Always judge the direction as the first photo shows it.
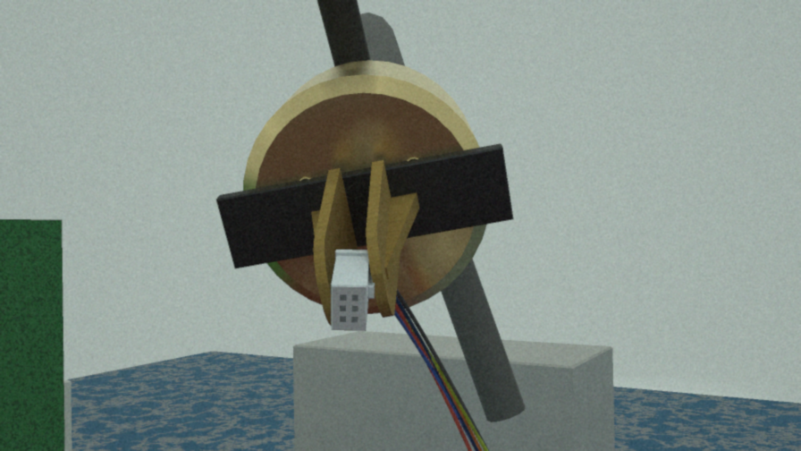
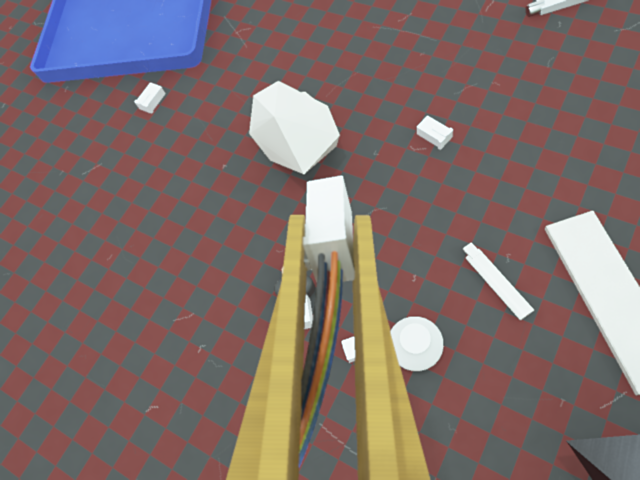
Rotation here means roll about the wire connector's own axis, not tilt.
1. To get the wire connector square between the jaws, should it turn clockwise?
No
